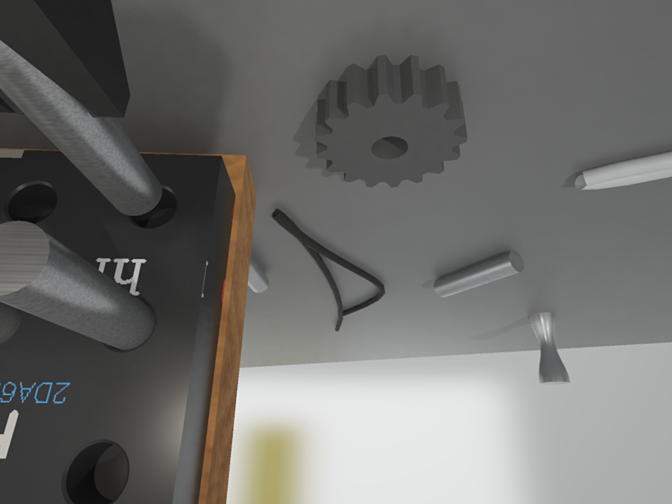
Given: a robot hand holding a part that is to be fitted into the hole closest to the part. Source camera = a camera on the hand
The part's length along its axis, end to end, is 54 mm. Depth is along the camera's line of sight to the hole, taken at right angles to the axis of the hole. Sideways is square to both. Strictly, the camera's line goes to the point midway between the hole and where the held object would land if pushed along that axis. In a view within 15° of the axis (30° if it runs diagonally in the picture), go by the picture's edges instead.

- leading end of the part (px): (137, 194)
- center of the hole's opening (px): (152, 205)
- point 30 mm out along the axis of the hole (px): (97, 132)
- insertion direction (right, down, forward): [-0.03, 0.40, 0.92]
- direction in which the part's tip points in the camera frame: [-0.02, 0.39, 0.92]
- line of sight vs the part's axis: 38°
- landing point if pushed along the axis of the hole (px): (151, 211)
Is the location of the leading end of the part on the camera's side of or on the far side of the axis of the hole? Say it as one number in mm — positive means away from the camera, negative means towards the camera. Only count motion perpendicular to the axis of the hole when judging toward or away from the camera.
-1.3
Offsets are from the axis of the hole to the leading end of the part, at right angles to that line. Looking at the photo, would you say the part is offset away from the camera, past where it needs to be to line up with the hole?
No
